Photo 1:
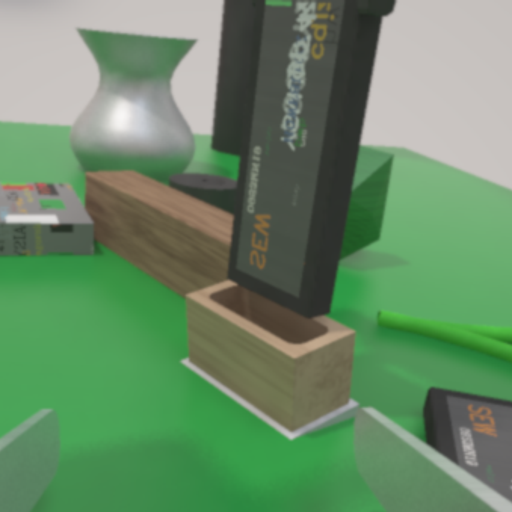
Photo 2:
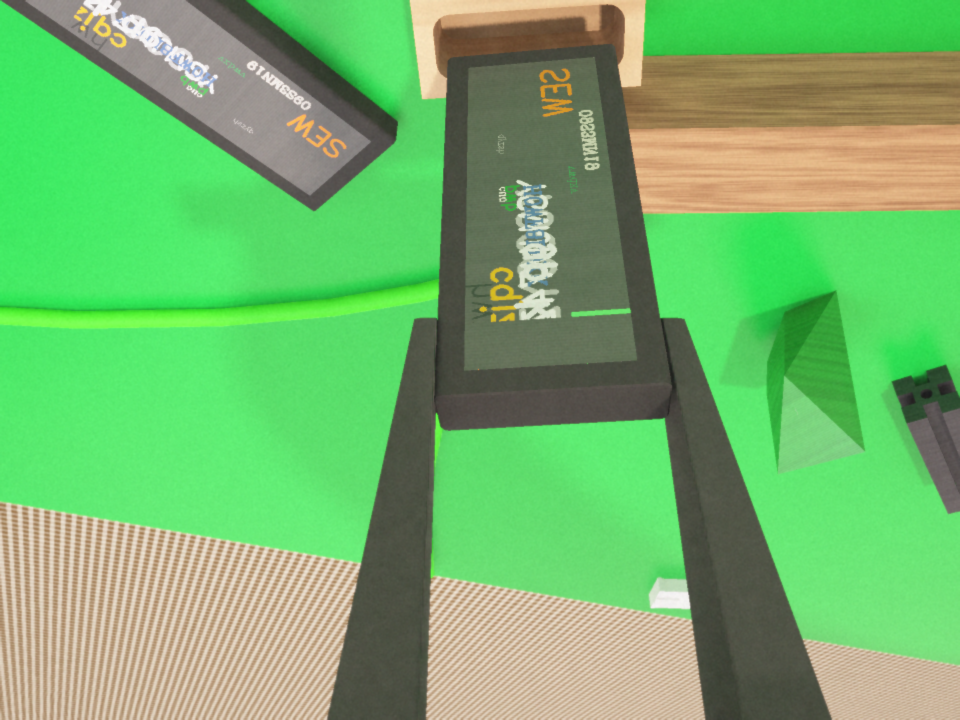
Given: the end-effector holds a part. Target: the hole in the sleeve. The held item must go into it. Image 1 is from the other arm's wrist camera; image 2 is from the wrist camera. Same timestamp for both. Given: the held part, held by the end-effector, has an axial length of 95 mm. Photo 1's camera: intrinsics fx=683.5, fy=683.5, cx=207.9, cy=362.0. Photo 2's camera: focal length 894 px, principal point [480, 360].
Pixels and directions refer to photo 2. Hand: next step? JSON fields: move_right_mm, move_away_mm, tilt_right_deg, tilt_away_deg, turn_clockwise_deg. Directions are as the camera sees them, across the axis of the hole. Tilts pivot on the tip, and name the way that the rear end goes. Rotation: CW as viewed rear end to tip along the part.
{"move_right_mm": -0.3, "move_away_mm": -4.3, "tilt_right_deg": 0, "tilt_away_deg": -9, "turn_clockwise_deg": 1}

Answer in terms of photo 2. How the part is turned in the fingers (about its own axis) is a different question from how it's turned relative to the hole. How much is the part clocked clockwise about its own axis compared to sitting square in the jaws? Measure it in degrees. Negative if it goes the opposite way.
-6

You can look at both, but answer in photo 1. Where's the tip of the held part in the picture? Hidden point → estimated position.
[275, 295]

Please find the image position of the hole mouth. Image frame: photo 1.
[265, 312]

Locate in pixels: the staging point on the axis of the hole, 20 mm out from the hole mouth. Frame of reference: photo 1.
[266, 251]

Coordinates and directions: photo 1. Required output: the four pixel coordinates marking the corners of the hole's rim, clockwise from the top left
[203, 295], [241, 282], [334, 330], [295, 347]

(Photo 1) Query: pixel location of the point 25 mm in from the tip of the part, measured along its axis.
[287, 215]

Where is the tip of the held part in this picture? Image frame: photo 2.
[531, 69]

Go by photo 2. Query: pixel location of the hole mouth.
[529, 43]

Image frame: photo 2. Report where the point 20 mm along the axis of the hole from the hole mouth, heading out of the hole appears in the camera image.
[531, 82]

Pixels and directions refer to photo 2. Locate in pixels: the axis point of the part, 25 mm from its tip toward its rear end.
[535, 137]

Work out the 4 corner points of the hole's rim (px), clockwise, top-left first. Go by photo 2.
[430, 15], [625, 2], [623, 69], [438, 81]

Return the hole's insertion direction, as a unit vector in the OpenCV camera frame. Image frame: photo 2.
[0.02, -0.68, 0.73]

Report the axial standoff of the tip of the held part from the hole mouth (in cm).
0.42

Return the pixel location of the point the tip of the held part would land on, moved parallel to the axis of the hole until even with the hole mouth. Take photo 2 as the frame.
[531, 61]

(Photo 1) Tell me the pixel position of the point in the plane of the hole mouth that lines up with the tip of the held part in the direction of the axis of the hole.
[275, 307]

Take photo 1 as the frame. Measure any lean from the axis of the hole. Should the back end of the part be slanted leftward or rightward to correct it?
It should be slanted leftward.

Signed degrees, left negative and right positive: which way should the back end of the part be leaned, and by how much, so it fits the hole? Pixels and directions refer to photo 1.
-6°

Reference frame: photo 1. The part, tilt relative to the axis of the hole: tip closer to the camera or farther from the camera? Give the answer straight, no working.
Closer

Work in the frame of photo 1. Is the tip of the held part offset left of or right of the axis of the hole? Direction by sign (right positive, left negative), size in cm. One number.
0.30
